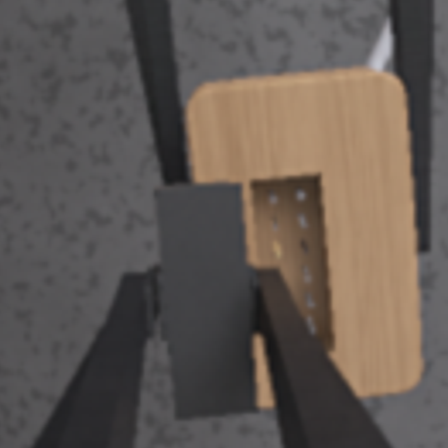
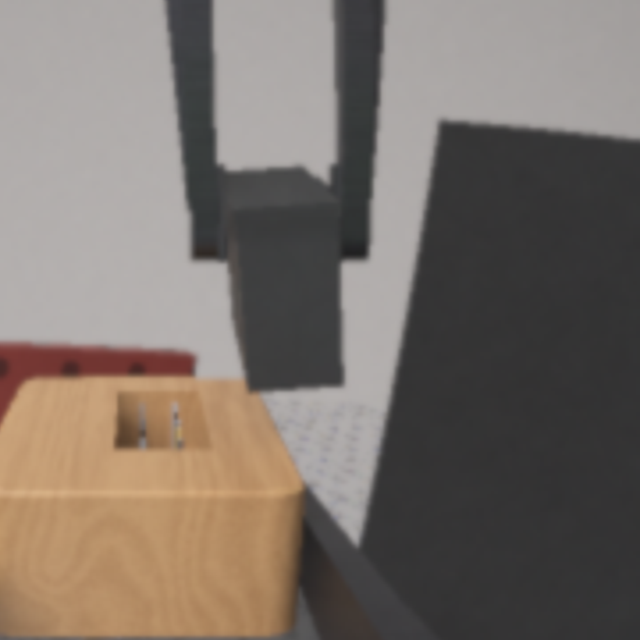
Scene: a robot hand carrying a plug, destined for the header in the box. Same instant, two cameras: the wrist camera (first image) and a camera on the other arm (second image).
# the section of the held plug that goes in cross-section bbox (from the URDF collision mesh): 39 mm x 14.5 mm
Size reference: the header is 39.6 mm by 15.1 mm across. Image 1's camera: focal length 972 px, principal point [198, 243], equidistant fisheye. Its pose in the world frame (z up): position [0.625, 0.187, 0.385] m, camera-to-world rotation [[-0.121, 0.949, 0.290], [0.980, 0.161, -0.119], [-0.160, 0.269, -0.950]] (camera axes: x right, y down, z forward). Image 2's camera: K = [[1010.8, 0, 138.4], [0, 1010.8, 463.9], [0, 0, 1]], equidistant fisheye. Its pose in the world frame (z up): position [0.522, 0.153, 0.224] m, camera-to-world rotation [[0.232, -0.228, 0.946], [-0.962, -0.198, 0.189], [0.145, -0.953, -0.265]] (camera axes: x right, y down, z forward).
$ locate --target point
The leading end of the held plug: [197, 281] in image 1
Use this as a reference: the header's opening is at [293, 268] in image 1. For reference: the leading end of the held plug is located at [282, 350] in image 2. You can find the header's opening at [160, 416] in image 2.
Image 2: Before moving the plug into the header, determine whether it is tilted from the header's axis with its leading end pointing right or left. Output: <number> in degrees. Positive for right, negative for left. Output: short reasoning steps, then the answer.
Leading end at [282, 350]
20 mm back along its center line: [275, 232]
If it were straight, that would be at [285, 230]
The difference has a component of 10.9 px left
At about 6.19 px/mm, that's 10.9 / 6.19 = 1.8 mm
Its back end leans asin(1.8 / 20) = 5° that way, so its leading end points right
So: 5
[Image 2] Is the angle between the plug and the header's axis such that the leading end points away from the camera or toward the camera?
Away
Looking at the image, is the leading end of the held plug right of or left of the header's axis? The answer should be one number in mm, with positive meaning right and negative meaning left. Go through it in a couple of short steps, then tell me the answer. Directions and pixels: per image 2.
Leading end at [282, 350], header at [160, 416]
Gap along the axis ≈ 12.0 mm
Pushed straight in, it lands at [279, 420]
Its miss has a component of 119.5 px right
Scale that way ≈ 5.9 px/mm
Offset = 119.5 / 5.9 = 20.3 mm
So: 20.3
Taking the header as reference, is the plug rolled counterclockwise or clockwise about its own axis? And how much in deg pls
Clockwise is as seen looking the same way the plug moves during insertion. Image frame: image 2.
Clockwise, 2 deg
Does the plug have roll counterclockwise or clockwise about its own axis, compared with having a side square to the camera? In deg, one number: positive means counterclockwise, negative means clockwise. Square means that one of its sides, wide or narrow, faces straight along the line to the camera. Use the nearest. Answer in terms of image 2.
5
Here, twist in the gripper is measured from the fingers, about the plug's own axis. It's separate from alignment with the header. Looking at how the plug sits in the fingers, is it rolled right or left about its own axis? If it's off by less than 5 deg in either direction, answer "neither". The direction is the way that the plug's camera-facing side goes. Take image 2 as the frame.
neither
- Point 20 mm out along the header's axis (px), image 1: [301, 294]
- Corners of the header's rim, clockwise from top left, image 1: [249, 180], [321, 172], [335, 352], [267, 359]
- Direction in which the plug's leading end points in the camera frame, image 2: [0.10, 0.91, 0.40]
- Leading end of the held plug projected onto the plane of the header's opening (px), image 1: [199, 266]
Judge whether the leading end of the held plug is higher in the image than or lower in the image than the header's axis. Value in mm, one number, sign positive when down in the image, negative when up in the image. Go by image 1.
-0.4
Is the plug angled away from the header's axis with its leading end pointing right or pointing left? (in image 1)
Left
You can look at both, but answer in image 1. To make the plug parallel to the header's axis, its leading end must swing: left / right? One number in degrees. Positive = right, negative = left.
5
